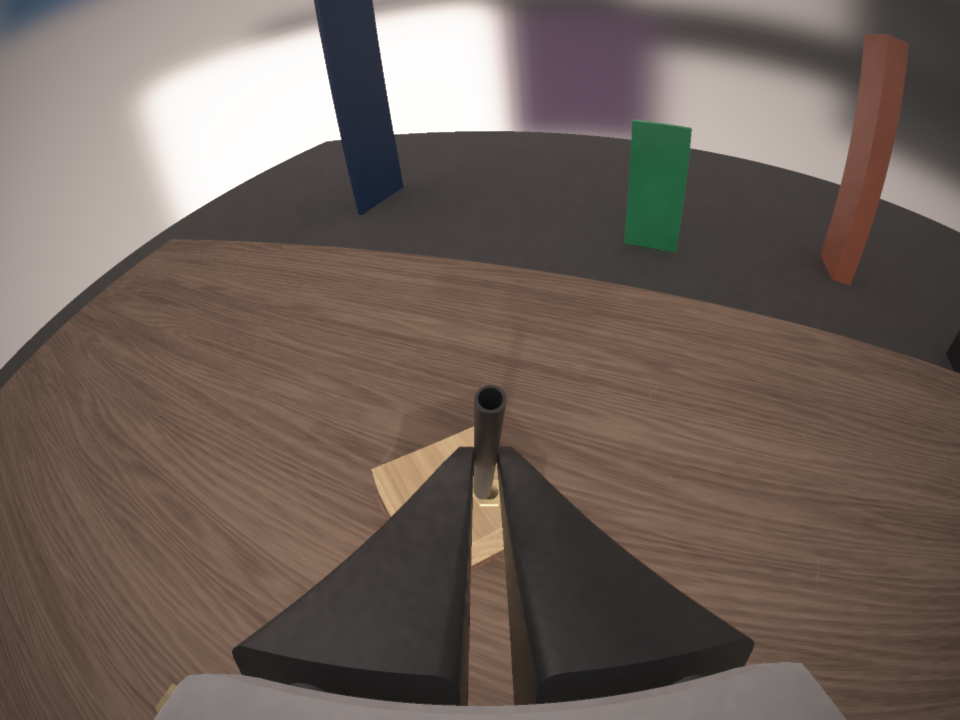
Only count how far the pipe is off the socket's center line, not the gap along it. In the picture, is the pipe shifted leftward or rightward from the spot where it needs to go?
It's shifted leftward.
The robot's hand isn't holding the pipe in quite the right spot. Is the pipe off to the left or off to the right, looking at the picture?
It's off to the left.
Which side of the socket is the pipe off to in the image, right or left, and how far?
Left, 3 mm
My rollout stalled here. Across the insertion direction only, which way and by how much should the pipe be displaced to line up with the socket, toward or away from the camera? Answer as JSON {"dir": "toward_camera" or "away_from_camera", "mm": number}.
{"dir": "away_from_camera", "mm": 5}
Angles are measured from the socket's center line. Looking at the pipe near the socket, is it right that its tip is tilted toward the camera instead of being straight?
No
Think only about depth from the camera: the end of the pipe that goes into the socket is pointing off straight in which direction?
Away from the camera
